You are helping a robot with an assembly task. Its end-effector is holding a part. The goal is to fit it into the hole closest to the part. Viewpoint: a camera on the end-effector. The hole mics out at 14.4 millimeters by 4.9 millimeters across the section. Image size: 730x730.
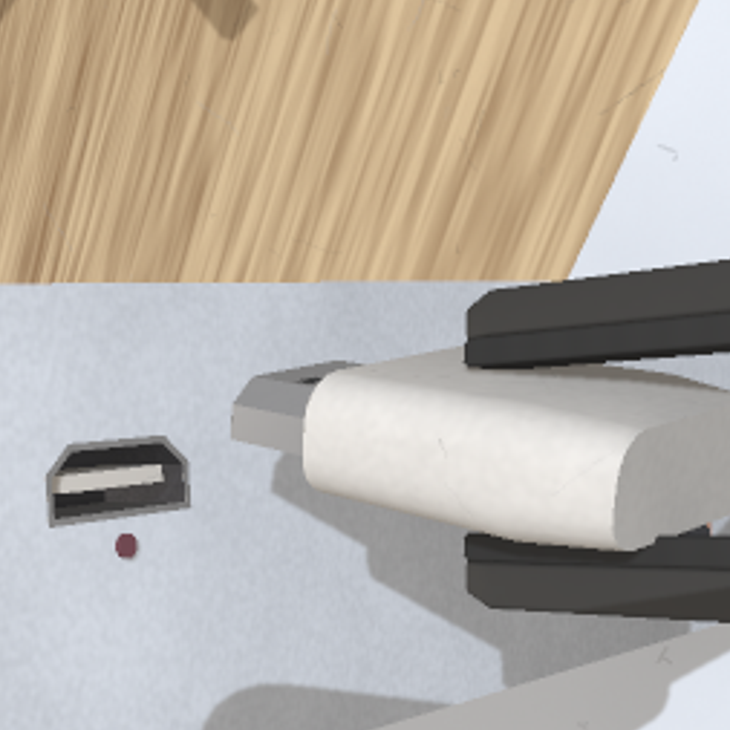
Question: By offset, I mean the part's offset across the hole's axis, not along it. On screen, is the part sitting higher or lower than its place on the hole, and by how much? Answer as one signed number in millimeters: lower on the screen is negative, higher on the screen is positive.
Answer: +5.7 mm
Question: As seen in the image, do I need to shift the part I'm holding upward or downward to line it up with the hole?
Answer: downward
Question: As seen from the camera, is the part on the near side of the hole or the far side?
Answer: far
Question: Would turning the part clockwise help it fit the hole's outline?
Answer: Yes.
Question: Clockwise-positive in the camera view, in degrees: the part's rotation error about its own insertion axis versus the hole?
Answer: -5°
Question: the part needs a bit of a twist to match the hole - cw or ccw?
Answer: cw
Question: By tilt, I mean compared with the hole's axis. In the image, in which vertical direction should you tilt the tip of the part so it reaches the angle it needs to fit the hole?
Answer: Down
